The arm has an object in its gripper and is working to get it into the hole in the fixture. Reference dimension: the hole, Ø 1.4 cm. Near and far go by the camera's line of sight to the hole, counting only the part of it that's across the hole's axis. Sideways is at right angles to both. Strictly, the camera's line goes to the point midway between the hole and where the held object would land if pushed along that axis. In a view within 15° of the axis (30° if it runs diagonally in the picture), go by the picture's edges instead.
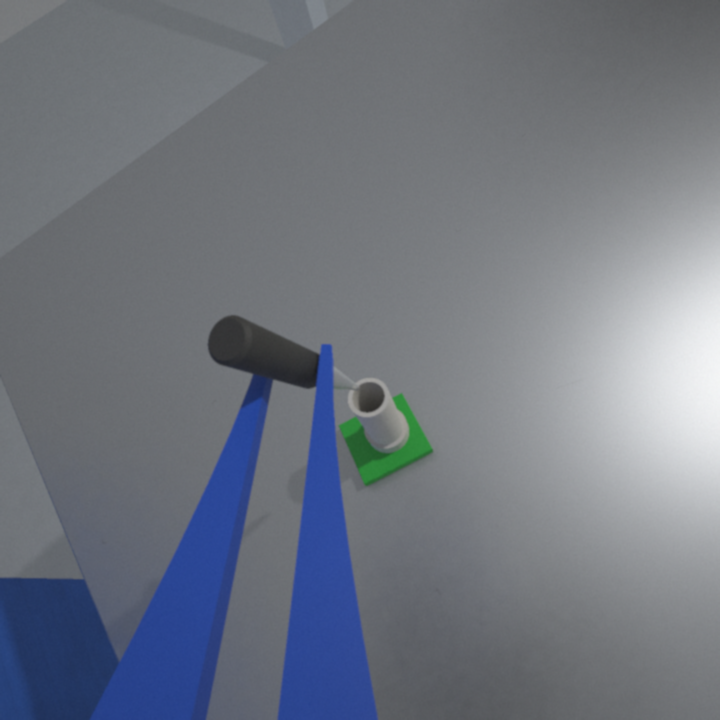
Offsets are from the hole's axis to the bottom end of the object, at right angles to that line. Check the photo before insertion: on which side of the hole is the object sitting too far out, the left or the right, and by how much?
The left, 2.1 mm
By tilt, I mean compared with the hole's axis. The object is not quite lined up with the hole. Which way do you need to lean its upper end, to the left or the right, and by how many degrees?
To the right, 13°
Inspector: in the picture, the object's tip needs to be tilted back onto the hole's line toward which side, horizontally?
Left
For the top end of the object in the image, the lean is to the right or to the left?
left
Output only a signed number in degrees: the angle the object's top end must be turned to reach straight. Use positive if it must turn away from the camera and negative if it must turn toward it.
10
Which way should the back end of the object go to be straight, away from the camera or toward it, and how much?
Away from the camera, 10 degrees.
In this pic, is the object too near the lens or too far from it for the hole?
Too near
